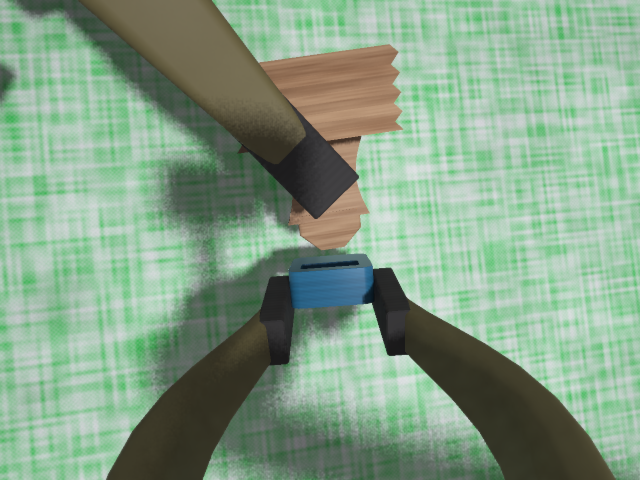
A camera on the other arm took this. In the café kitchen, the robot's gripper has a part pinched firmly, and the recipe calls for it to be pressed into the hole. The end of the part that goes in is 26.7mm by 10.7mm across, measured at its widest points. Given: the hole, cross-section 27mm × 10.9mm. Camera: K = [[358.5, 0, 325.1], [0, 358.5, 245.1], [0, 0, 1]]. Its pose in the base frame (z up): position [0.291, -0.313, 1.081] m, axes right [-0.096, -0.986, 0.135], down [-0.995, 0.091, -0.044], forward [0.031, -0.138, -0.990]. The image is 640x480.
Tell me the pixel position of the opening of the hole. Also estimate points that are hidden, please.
[329, 264]
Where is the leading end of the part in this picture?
[332, 247]
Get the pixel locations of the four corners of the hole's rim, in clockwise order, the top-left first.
[301, 264], [357, 260], [359, 264], [300, 269]
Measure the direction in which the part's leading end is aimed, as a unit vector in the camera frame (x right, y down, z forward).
[0.14, 0.94, 0.30]
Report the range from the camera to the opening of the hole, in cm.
16.8 cm
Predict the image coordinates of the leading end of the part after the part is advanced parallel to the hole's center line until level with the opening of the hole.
[333, 266]
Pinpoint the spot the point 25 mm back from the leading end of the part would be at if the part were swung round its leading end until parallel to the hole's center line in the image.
[328, 191]
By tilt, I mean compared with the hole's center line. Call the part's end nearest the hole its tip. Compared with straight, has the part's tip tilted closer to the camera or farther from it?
Farther from the camera.
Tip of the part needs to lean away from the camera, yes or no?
No
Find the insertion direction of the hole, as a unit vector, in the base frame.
[-0.98, -0.01, -0.19]
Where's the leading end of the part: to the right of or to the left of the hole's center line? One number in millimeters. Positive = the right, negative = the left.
1.9
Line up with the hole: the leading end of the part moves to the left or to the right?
left
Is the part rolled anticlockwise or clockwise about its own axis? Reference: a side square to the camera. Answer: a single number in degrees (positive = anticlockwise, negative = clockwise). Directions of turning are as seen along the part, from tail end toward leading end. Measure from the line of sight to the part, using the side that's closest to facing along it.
2
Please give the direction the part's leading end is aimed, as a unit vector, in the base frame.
[-0.94, -0.09, -0.32]
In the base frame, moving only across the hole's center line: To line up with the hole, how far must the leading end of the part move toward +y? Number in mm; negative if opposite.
1.1
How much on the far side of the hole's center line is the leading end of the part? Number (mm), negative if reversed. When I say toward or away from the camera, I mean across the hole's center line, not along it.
-5.0
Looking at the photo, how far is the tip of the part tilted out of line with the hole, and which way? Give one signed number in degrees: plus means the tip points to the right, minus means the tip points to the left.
4°
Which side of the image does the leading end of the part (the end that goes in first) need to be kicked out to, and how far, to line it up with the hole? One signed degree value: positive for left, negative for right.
4°
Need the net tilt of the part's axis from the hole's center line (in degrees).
9
